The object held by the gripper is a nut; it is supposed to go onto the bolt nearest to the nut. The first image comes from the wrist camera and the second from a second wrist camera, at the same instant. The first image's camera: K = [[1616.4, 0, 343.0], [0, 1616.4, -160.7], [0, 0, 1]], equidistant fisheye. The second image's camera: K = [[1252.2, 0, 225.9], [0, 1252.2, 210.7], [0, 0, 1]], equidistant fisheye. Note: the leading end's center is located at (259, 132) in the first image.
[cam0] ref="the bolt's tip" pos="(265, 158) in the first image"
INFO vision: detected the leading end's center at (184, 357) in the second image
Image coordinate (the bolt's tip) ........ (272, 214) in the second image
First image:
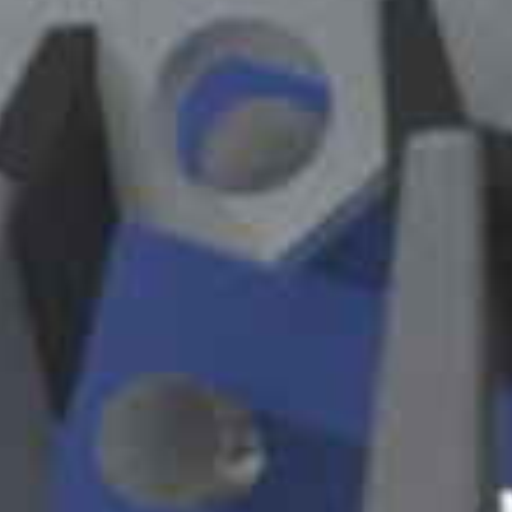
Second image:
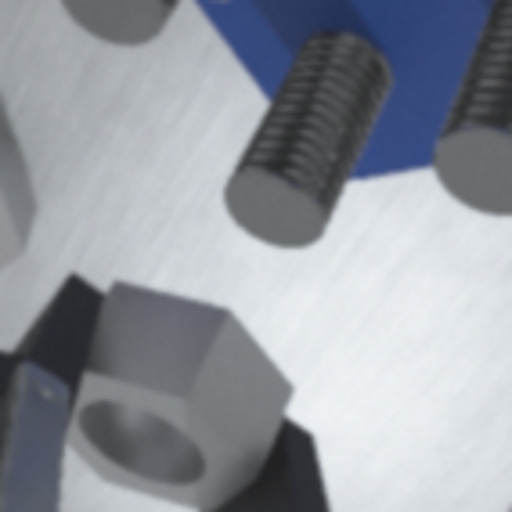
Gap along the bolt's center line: 36.4 mm
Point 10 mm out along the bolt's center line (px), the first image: (256, 144)
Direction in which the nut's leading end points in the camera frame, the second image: [0.37, -0.70, 0.61]
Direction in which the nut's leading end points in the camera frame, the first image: [0.07, 0.36, 0.93]
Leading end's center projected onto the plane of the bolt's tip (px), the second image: (269, 192)
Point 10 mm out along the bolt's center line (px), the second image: (250, 256)
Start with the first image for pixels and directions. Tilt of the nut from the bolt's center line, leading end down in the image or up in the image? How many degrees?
Up, 2.2 degrees
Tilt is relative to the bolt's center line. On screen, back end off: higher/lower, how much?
Lower, 2.2°
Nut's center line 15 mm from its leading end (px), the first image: (243, 109)
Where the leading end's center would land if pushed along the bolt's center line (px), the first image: (289, 187)
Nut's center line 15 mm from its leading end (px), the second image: (146, 433)
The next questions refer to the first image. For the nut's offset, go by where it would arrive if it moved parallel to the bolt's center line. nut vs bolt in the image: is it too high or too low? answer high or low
low
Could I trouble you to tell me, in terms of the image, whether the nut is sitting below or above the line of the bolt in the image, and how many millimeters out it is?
Below, 4.3 mm
